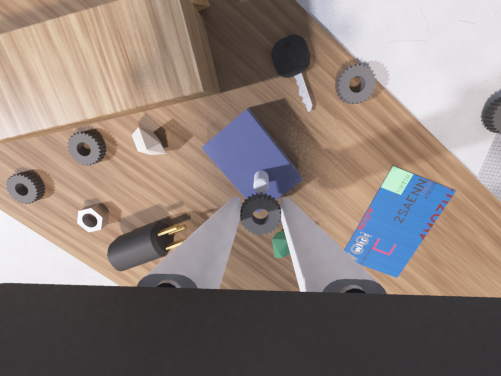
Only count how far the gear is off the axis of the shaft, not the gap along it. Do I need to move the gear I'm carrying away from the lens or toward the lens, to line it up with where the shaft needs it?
I need to move it toward the lens.
